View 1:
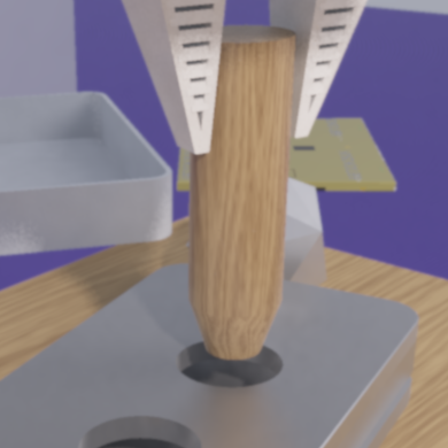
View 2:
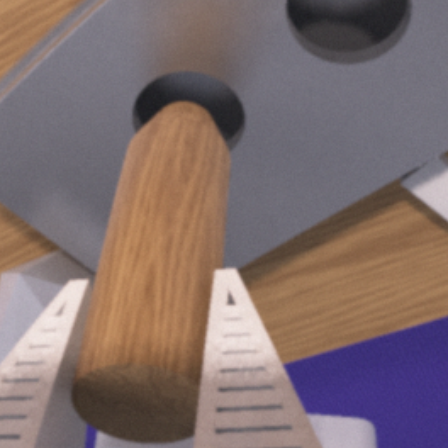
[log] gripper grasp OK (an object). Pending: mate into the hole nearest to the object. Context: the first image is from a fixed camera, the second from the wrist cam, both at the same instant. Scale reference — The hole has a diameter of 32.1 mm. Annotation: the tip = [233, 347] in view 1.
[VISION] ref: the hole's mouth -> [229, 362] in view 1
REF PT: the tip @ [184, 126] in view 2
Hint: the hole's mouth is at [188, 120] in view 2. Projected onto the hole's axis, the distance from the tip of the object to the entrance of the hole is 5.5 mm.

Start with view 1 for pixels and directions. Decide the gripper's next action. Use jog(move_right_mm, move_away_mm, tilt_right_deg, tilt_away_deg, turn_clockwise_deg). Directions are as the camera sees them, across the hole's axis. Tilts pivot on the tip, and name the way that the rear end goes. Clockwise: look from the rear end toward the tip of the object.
jog(-1.1, 1.2, 0, 0, 0)
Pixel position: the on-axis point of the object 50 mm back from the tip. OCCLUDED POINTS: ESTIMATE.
[238, 185]
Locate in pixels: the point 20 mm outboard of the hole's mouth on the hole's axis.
[230, 301]
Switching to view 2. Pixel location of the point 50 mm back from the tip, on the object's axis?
[163, 253]
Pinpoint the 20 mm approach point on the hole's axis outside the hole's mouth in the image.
[181, 162]
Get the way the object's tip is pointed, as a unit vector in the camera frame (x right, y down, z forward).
[-0.02, -0.77, 0.64]
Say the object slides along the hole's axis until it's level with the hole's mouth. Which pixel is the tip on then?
[186, 115]
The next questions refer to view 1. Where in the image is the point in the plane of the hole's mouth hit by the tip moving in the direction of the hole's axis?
[232, 363]
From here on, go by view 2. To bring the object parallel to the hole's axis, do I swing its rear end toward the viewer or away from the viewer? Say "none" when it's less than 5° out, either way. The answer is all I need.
none
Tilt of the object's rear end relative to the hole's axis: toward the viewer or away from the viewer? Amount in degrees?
0°
